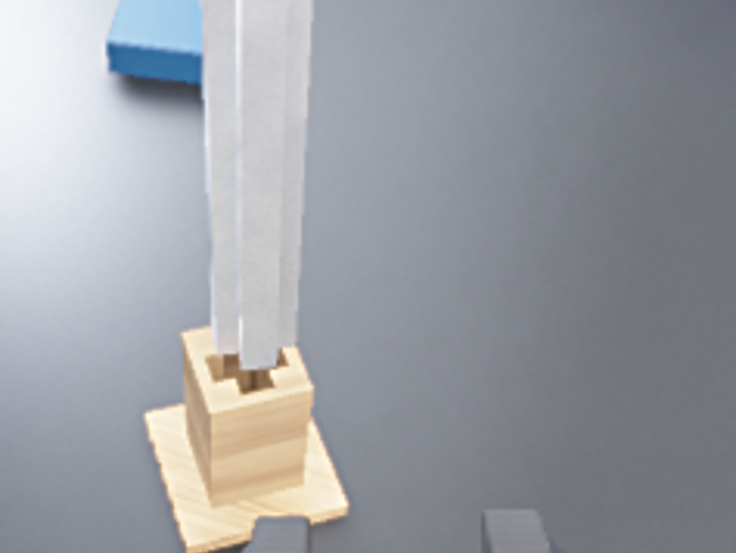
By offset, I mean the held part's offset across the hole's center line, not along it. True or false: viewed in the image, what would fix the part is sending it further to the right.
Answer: False
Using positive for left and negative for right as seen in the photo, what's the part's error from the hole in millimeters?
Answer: -1.1 mm
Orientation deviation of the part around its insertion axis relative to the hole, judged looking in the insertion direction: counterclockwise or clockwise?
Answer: clockwise
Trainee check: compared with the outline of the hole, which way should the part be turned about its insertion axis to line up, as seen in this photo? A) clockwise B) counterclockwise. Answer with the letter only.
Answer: B
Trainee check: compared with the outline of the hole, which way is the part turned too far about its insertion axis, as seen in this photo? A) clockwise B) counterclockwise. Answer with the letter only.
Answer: A
